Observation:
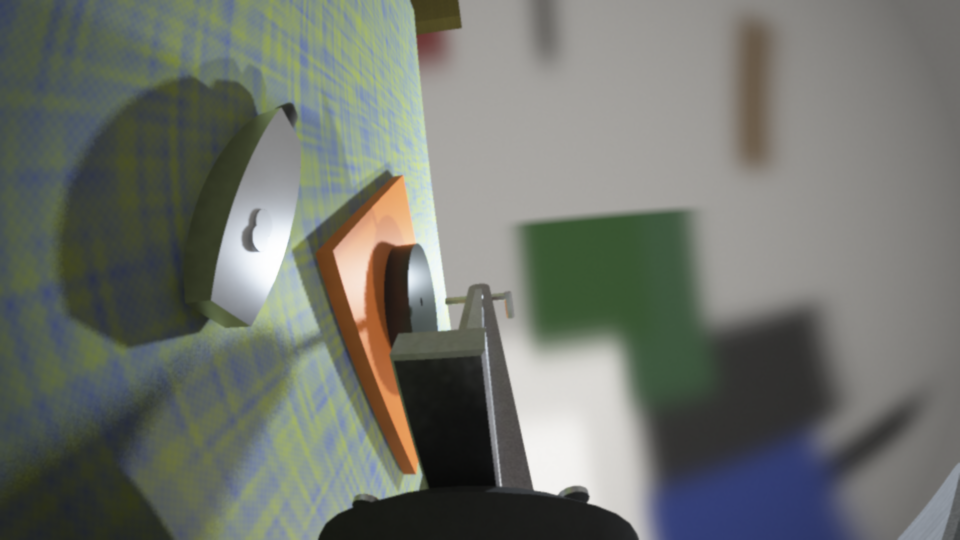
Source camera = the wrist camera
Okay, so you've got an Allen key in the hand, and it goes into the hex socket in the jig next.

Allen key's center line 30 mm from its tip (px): (507, 296)
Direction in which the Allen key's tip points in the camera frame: [-0.98, 0.10, 0.19]
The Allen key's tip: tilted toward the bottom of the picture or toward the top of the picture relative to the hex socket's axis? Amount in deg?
Up, 1.0 deg
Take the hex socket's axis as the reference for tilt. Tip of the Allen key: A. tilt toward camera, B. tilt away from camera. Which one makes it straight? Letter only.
A
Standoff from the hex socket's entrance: 11.4 mm
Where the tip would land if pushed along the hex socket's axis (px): (422, 304)
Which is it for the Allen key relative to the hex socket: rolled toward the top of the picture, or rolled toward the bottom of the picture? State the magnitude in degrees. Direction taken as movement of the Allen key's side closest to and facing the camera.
Hard to tell from this view: somewhere between 44.0 deg up and 15.0 deg down. A closer look or another angle would help.
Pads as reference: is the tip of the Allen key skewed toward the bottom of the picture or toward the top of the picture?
Down
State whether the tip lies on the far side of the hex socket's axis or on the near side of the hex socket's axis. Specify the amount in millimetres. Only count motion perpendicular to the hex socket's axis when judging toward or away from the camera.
Unclear from this view: probably between 0.0 mm and 11.0 mm to the far side. I'd look again from closer, or from another side.
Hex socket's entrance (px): (421, 301)
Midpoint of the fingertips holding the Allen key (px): (480, 296)
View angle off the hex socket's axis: 78.2 deg
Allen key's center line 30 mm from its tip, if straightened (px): (507, 295)
